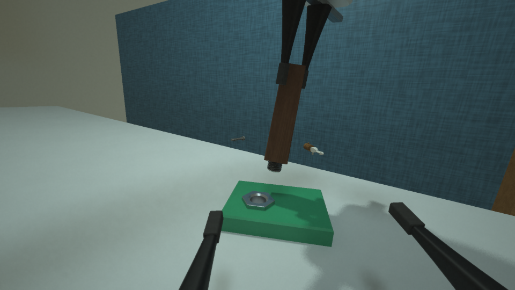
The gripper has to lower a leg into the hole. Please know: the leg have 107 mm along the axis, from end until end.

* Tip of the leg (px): [274, 169]
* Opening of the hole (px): [258, 198]
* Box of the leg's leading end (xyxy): [267, 166, 280, 172]
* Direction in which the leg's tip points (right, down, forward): [-0.16, 0.95, 0.27]
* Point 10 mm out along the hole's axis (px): [258, 189]
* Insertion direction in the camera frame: [-0.05, 0.97, 0.26]
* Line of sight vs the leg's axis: 69 deg
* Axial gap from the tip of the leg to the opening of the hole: 27 mm
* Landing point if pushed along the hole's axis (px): [272, 192]
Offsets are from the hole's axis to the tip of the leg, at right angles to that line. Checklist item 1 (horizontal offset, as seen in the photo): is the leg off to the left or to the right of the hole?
Right
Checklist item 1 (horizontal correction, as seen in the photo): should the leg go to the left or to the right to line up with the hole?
Left
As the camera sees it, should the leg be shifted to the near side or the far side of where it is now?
the near side
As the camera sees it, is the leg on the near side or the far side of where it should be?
the far side
